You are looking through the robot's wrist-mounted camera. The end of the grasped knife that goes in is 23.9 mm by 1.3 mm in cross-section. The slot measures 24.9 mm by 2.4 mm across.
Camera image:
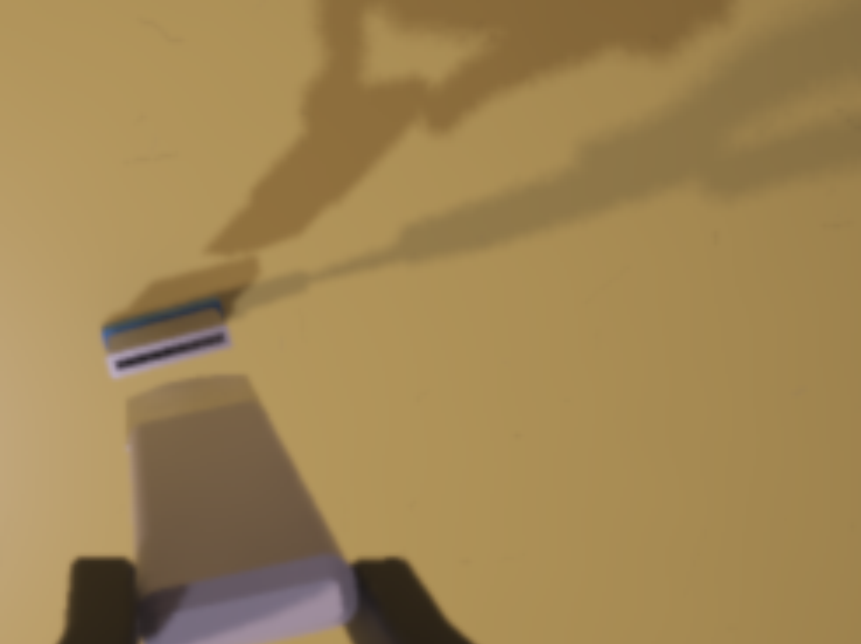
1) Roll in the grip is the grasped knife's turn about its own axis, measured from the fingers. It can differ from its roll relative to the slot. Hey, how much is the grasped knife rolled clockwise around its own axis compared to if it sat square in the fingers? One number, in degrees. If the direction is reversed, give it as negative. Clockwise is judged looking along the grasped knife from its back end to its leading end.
-13
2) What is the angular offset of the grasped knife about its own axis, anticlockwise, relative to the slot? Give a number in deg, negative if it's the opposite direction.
-3
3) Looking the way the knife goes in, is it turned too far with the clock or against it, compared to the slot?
With it
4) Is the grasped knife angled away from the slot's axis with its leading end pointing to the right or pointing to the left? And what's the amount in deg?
0°
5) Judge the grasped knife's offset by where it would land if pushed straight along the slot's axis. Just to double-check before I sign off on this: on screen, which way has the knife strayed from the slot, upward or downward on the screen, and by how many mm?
Downward, 1.5 mm
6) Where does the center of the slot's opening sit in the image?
[169, 351]
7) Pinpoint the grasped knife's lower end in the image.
[183, 381]
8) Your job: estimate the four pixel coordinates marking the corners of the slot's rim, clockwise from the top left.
[113, 361], [222, 332], [225, 342], [116, 371]
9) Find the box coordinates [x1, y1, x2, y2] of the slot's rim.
[113, 332, 225, 371]
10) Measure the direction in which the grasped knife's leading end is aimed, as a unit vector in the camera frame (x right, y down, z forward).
[-0.05, -0.19, 0.98]
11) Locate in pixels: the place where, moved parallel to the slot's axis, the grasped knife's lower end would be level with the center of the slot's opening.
[177, 358]
